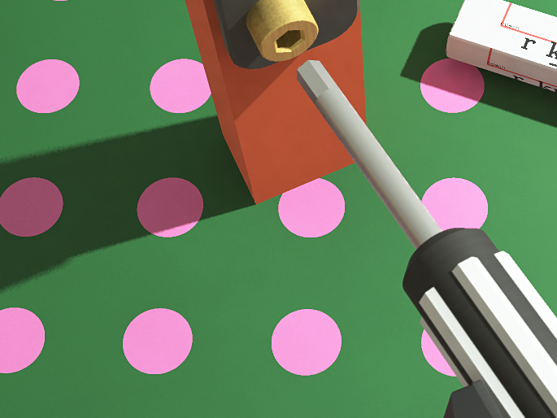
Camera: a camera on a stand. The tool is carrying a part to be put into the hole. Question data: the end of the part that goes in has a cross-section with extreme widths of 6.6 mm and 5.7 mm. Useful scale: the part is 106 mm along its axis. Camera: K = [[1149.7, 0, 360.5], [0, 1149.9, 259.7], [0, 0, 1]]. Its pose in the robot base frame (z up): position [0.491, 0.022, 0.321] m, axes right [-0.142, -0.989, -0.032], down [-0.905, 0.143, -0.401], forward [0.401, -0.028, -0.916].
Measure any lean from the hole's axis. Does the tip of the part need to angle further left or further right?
Further right
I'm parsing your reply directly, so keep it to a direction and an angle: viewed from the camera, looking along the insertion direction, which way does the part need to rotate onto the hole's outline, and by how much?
counterclockwise 9°
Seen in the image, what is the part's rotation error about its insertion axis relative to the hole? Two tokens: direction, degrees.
clockwise 9
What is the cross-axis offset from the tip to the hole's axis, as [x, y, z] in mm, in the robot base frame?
[0.0, -0.2, -3.8]
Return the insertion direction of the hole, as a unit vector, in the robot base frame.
[0.96, 0.29, 0.00]
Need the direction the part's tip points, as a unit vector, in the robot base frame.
[0.92, 0.37, -0.11]
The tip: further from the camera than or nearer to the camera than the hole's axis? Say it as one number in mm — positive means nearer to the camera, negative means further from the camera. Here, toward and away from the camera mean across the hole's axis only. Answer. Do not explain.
+3.7
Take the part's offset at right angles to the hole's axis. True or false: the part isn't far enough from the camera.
True
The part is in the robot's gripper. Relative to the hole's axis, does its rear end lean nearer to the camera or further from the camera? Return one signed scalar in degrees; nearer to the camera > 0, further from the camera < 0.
+5
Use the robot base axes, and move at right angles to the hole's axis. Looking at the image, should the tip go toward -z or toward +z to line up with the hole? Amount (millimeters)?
-z, 3.8 mm
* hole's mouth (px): (290, 41)
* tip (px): (307, 69)
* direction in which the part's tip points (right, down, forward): [-0.49, -0.74, 0.46]
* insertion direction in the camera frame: [-0.42, -0.83, 0.38]
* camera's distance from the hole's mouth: 27.1 cm
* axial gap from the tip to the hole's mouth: 11.0 mm
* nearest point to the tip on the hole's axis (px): (309, 77)
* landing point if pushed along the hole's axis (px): (287, 32)
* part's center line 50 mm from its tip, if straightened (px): (403, 252)
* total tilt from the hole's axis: 8°
